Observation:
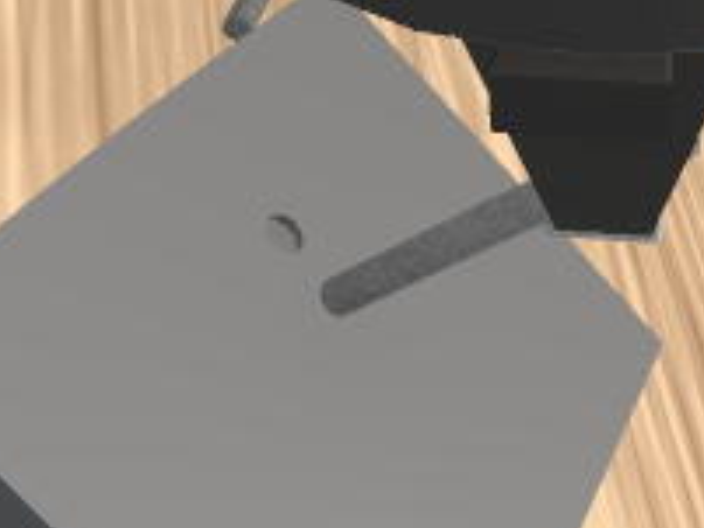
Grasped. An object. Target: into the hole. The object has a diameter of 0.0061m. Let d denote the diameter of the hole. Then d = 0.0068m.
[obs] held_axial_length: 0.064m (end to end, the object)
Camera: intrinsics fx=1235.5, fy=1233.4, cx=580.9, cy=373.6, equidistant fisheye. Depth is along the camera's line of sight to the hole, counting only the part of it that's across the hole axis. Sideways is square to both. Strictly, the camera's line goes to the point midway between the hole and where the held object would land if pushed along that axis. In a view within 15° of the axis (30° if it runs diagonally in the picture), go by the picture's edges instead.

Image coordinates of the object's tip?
[335, 298]

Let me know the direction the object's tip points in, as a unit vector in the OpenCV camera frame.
[-0.77, 0.28, 0.57]

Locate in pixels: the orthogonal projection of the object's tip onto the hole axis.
[286, 231]

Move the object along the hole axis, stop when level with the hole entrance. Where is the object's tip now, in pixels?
[333, 299]

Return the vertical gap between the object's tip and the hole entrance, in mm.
1 mm

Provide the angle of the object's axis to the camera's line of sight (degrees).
46 degrees

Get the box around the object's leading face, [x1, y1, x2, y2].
[320, 279, 350, 317]

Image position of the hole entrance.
[284, 233]

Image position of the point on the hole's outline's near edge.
[272, 243]

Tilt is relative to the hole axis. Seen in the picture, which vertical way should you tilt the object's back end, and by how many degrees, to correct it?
Up, 9°

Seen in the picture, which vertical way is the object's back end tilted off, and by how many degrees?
Down, 9°

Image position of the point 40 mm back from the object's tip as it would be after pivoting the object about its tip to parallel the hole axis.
[510, 162]
